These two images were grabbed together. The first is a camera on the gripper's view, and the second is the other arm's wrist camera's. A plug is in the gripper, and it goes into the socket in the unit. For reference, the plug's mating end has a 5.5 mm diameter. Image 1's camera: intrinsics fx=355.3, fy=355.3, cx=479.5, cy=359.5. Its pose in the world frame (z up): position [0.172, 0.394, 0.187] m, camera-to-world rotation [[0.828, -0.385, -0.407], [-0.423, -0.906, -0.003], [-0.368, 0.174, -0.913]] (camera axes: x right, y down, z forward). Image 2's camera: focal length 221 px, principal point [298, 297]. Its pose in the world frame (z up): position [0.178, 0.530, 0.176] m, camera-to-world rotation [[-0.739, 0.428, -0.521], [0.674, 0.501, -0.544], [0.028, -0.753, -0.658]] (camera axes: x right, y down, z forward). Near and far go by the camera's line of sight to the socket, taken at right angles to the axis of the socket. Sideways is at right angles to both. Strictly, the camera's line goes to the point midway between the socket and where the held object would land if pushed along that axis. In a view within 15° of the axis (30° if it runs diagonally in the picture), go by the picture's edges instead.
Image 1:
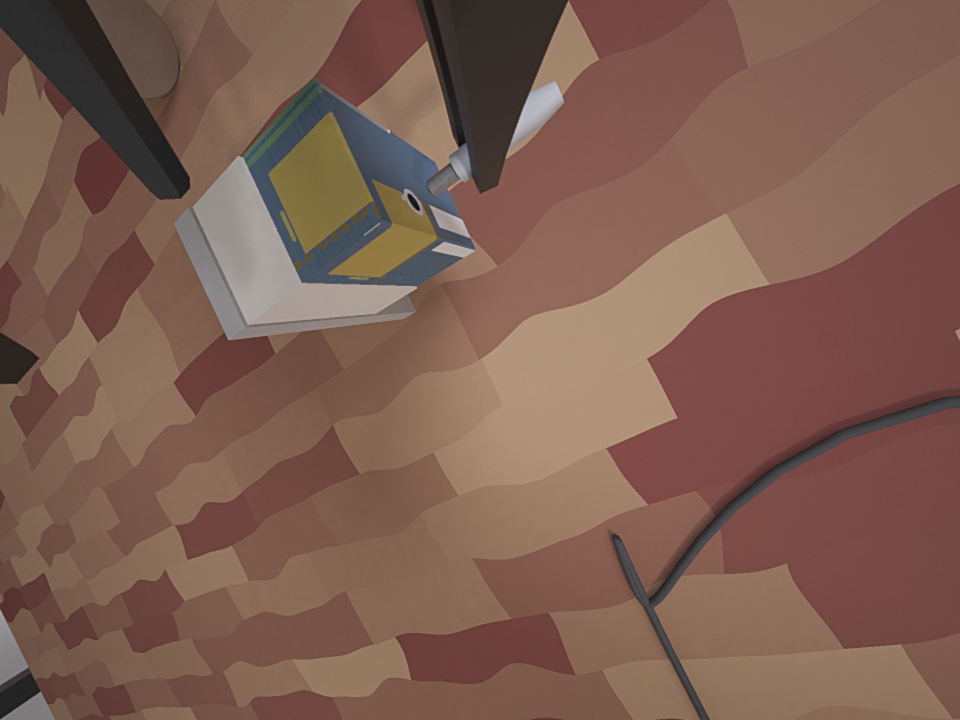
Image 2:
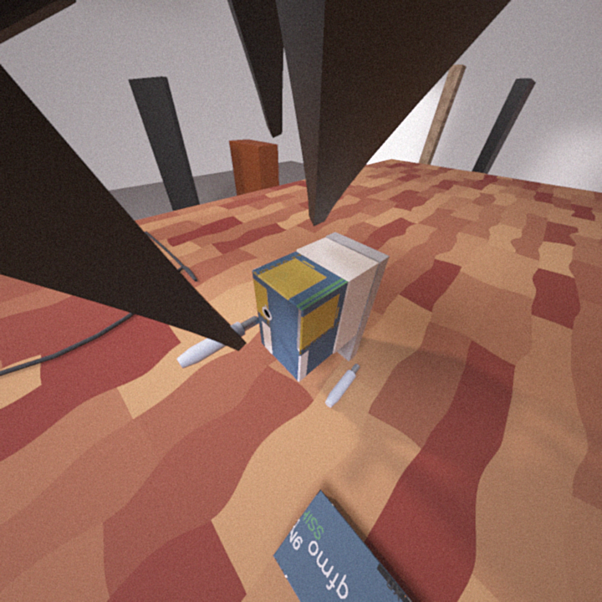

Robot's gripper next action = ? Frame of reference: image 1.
It's lined up and straight, so push it straight in.
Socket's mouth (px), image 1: [413, 202]
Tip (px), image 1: [429, 190]
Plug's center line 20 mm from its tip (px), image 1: [482, 150]
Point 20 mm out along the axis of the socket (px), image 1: [463, 164]
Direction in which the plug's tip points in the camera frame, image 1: [-0.83, 0.39, 0.41]
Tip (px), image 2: [257, 318]
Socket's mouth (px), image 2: [266, 313]
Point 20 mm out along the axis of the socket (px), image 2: [237, 330]
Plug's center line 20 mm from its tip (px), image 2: [226, 336]
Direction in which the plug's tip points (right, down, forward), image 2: [0.74, -0.43, 0.52]
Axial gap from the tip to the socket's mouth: 7 mm
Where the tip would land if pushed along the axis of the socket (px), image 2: [266, 313]
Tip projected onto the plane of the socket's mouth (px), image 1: [413, 202]
